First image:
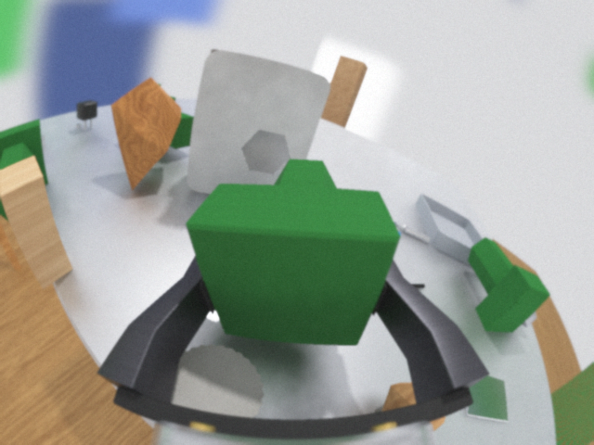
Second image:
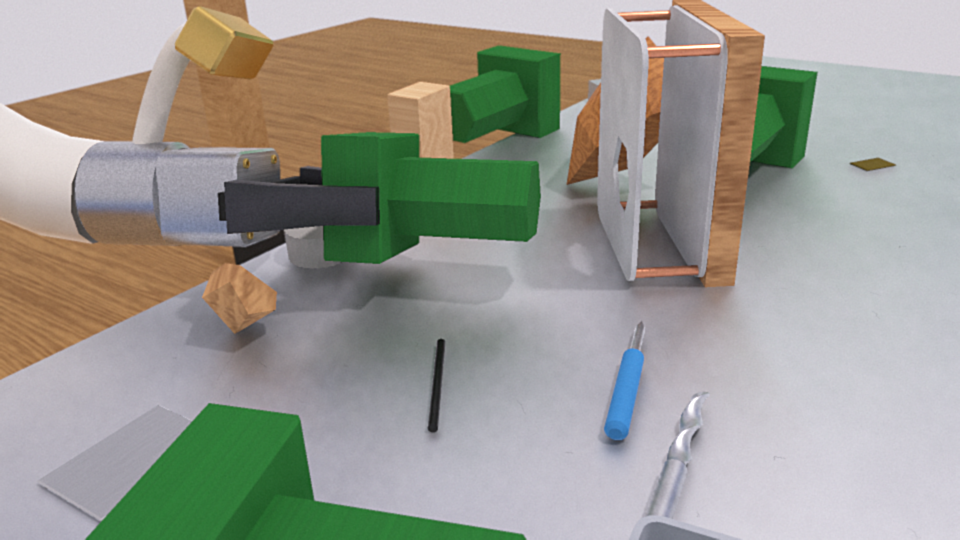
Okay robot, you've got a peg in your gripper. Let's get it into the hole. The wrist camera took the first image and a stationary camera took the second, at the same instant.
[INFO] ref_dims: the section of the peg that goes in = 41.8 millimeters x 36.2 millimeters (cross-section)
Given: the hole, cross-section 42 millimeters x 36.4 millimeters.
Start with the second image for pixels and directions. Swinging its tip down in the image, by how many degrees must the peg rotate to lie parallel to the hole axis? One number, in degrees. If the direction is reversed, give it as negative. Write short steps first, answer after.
Tip at [534, 200]
50 mm back along its center line: [433, 196]
If it were straight, that would be at [428, 206]
The difference has a component of 9.2 px up in the image
At about 2.09 px/mm, that's 9.2 / 2.09 = 4.4 mm
Its back end leans asin(4.4 / 50) = 5° that way, so its tip points down in the image
Final answer: -5

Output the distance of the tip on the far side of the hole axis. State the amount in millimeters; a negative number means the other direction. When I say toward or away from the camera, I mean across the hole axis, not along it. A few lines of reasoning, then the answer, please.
The second image: tip at [534, 200], hole at [620, 177]
The first image: tip at [305, 184], hole at [266, 153]
Let g be the gap along the axis, d the offset away from the second image's camera, and s the offset downward in the second image
s ≈ 9.5 mm
In the second image it looks 40.8 mm out along the axis: 0.98 g + 0.2 d = 40.8
In the first image it looks 21.4 mm across the axis (right is positive): -1.0 d - 0.04 s = 21.4
Solving: g = 46.1 mm, d = -21.8 mm
Final answer: -21.8

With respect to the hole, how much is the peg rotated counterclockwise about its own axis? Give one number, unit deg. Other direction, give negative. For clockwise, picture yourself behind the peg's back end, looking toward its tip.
16

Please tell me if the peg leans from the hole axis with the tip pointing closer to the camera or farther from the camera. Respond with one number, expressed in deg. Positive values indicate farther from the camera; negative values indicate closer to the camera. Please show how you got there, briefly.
If it were straight, the peg would be seen about 85° from end-on
It's seen about 100° from end-on
Its back end leans 100 - 85 = 15° farther from the camera, so its tip points closer to the camera
Final answer: -15
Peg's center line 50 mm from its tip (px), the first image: [299, 227]
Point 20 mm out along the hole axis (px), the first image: [268, 162]
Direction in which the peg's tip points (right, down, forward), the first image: [0.09, -0.54, 0.83]
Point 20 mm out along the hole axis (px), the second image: [581, 179]
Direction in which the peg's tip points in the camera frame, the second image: [0.97, 0.06, -0.22]
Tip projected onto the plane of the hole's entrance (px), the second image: [630, 196]
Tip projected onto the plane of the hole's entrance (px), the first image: [293, 159]

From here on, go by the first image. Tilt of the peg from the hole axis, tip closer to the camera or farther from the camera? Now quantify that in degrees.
Farther, 8°

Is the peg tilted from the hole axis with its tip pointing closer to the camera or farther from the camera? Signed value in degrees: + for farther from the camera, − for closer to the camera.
8
